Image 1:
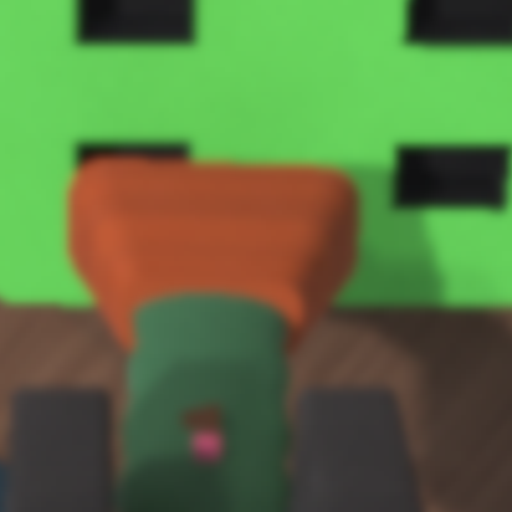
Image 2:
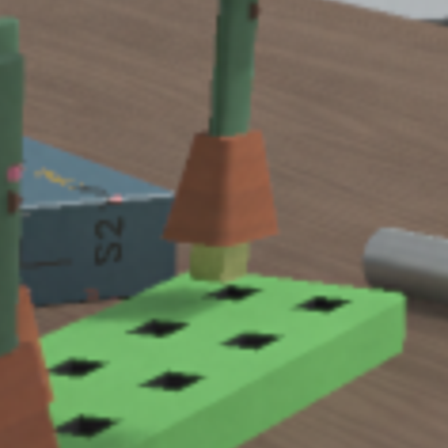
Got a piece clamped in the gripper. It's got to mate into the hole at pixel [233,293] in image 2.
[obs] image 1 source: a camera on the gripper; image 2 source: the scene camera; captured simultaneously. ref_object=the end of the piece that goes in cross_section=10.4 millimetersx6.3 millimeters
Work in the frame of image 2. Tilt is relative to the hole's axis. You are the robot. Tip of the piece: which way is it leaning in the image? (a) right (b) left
b
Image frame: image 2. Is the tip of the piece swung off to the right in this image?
No.
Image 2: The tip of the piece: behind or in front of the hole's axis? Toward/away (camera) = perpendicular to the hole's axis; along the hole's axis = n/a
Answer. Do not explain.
in front
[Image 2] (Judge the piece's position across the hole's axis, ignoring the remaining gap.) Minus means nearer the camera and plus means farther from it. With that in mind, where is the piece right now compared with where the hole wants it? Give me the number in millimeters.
-7 mm
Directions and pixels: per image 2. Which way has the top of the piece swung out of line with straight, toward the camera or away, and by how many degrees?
Away from the camera, 3°
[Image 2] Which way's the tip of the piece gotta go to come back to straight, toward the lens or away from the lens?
Away
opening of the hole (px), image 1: x=132, y=175
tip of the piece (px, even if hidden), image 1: x=214, y=192
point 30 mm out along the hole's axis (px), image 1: x=141, y=331
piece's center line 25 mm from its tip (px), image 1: x=210, y=319
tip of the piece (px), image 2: x=217, y=278
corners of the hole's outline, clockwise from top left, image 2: x=201, y=297, x=227, y=284, x=264, y=289, x=238, y=301
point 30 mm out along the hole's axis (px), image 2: x=238, y=123
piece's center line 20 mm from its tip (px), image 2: x=226, y=162
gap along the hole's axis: 4 mm
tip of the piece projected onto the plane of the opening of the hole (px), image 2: x=217, y=301
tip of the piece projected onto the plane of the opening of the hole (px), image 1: x=211, y=173
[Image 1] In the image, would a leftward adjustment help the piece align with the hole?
Yes
